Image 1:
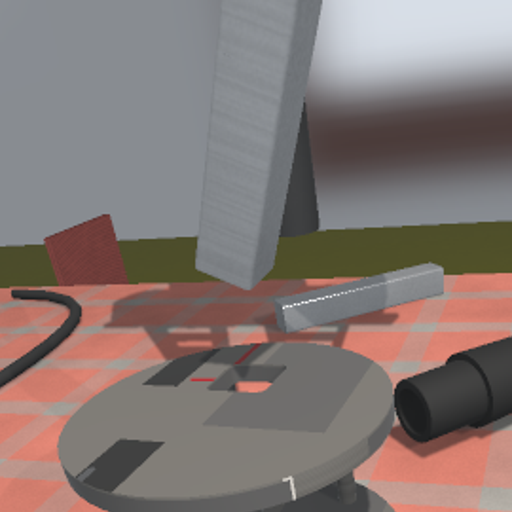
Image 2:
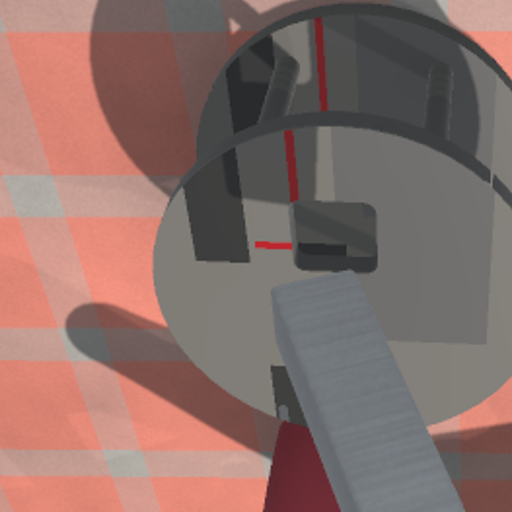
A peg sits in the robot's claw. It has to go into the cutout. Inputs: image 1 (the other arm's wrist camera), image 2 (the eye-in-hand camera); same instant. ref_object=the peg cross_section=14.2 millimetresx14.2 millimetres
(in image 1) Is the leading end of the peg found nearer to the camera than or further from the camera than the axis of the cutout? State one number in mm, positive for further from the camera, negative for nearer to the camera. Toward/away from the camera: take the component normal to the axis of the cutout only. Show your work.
Image 1: tip at (235, 267), cutout at (247, 377)
Image 2: tip at (315, 308), cutout at (333, 237)
Let g be the gap along the axis, d the offset away from image 1's camera, and s the offset to the right in image 1
s ≈ 2.2 mm
In image 1 it looks 25.5 mm out along the axis: 0.92 g + 0.38 d = 25.5
In image 2 it looks 12.0 mm out along the axis: 0.6 g - 0.6 d - 0.53 s = 12.0
Solving: g = 26.0 mm, d = 4.1 mm
=> 4.1
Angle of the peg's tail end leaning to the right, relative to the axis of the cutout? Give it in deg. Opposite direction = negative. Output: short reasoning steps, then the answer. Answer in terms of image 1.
Tip at (235, 267)
50 mm back along its center line: (269, 25)
If it were straight, that would be at (185, 11)
The difference has a component of 76.0 px to the right
At about 5.3 px/mm, that's 76.0 / 5.3 = 14.3 mm
Its tail end leans asin(14.3 / 50) = 17° that way, so its tip points to the left
=> 17
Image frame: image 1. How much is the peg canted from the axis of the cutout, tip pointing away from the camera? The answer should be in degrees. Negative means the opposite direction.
18
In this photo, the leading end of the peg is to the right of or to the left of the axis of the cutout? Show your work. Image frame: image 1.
Tip at (235, 267), cutout at (247, 377)
Gap along the axis ≈ 26.0 mm
Pushed straight in, it lands at (254, 369)
Its miss has a component of 8.9 px to the right
Scale that way ≈ 4.03 px/mm
Offset = 8.9 / 4.03 = 2.2 mm
=> right
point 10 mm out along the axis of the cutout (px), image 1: (239, 339)
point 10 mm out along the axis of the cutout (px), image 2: (327, 271)
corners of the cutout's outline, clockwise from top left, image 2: (287, 199), (375, 203), (378, 274), (294, 270)
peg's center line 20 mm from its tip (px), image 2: (352, 396)
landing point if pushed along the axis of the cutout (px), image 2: (332, 217)
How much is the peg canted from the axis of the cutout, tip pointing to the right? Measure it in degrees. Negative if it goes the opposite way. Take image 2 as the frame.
-24
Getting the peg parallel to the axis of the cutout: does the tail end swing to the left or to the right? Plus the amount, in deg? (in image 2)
left, 24 deg
